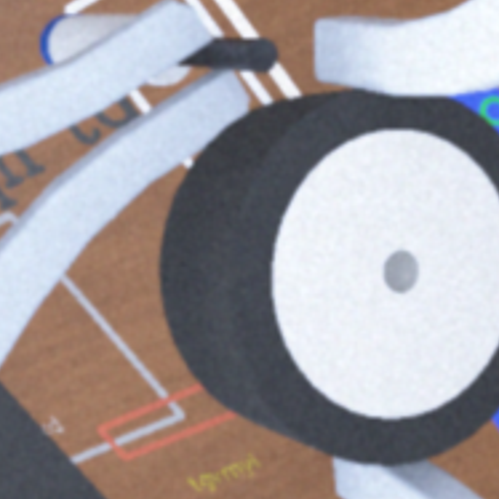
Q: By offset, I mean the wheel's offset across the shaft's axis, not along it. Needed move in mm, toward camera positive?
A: 11.6 mm
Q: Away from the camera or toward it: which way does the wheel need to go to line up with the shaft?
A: toward
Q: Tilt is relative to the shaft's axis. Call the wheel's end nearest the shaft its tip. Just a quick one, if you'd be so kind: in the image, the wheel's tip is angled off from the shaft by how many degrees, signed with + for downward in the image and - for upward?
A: +6°
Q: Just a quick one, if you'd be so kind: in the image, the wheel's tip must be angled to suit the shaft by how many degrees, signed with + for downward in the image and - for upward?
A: -6°
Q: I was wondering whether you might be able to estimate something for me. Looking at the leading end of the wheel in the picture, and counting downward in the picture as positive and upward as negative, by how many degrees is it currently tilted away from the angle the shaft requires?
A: +6°
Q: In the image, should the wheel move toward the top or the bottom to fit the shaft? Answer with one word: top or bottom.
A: top
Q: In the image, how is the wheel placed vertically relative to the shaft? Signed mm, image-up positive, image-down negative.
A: -24.5 mm
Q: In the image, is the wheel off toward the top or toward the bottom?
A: Bottom
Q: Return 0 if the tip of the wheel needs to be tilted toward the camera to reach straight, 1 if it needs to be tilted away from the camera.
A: 0
